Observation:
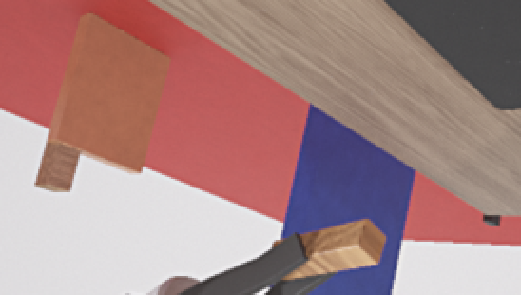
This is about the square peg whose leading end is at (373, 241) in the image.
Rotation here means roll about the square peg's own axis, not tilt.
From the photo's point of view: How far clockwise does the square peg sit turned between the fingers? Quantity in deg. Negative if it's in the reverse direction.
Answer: 19
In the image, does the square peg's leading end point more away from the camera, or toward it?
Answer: toward
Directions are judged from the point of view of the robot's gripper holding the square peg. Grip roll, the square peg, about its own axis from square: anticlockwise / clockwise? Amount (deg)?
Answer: 19 degrees anticlockwise
